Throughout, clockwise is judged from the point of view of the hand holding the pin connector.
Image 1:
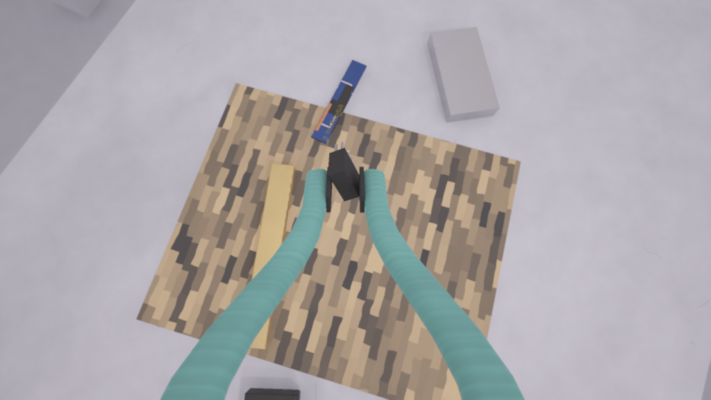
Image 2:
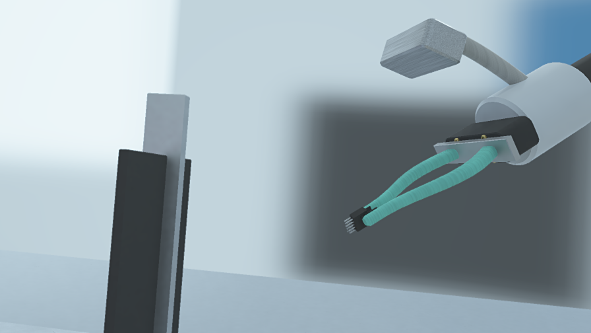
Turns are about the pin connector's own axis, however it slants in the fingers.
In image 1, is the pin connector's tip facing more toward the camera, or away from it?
away
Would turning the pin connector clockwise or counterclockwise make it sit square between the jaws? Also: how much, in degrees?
clockwise, 24 degrees
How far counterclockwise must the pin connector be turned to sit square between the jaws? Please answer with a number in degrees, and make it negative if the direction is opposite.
-24
